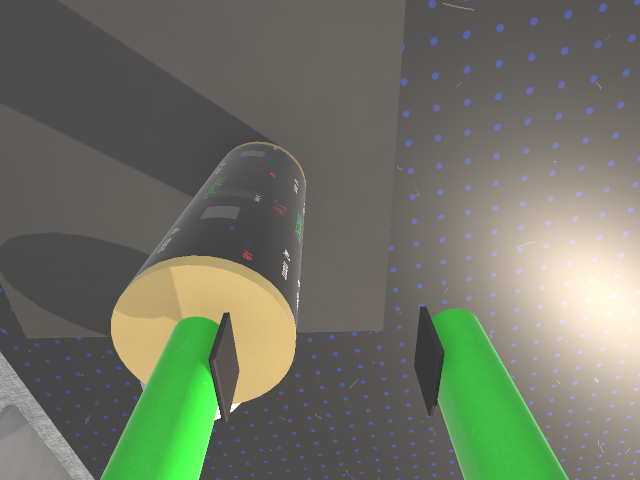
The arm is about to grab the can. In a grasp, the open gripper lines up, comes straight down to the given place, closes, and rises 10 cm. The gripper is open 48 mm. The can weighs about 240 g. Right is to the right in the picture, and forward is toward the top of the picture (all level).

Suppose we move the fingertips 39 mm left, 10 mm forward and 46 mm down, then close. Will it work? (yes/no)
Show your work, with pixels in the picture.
Open fingertips: (144, 232) and (279, 228)
Their height above the table: 96 mm
Way in: a finger hits the can at (275, 317).
Answer: no

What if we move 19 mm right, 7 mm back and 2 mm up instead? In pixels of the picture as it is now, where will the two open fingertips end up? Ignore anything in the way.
(307, 366) and (487, 361)

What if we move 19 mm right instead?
(308, 341) and (490, 336)
